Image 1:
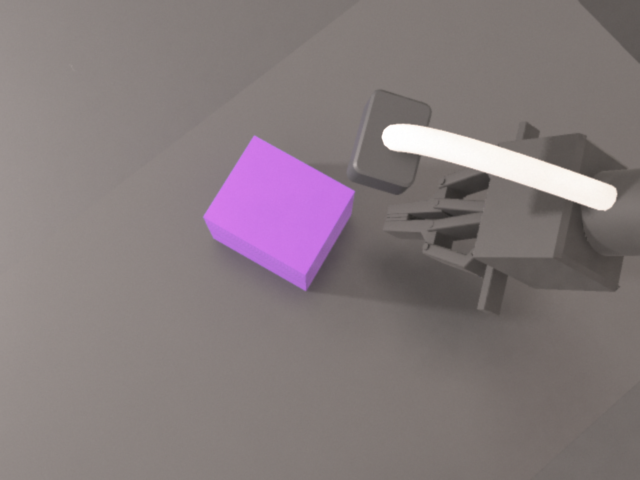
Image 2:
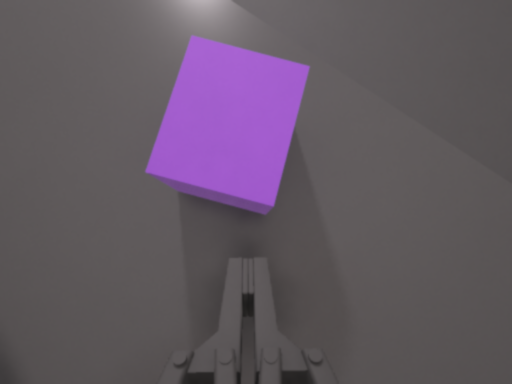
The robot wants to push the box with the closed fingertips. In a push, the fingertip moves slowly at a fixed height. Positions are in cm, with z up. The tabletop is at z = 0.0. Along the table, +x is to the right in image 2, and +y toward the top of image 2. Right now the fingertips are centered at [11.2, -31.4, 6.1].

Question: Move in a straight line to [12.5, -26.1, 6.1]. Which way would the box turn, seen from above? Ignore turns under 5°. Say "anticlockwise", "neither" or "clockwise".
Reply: anticlockwise

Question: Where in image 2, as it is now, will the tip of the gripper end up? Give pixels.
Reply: [271, 169]

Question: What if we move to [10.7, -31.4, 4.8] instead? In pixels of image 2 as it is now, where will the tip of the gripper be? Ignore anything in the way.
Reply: [238, 266]

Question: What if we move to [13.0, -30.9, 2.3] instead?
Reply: [275, 254]

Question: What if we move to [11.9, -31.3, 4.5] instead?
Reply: [260, 263]
